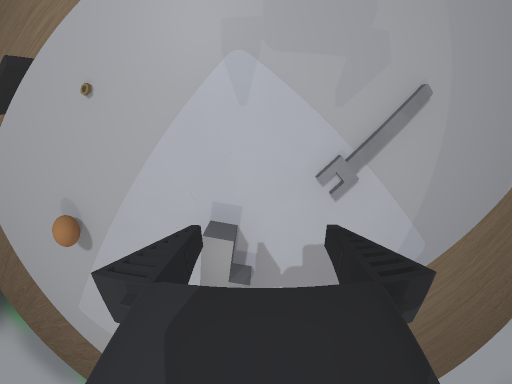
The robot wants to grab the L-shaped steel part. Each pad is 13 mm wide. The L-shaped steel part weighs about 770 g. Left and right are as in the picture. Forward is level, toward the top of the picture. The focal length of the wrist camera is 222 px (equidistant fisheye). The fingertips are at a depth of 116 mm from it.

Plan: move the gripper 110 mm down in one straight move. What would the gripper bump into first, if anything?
The table
